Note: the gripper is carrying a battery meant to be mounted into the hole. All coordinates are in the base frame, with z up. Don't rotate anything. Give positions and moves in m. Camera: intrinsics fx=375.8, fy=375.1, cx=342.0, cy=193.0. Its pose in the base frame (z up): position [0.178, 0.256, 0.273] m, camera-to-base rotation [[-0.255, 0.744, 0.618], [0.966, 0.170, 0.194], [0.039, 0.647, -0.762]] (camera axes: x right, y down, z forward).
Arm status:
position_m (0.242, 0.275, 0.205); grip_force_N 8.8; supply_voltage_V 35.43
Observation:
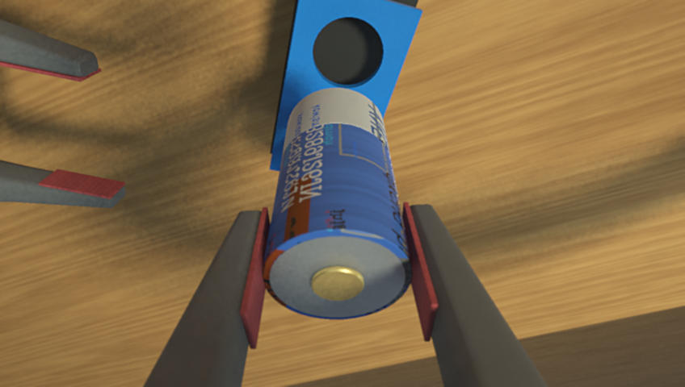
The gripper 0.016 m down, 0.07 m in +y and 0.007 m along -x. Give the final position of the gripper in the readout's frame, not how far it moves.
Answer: (0.235, 0.345, 0.189)

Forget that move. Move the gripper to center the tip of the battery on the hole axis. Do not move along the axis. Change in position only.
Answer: (-0.002, 0.008, 0.000)
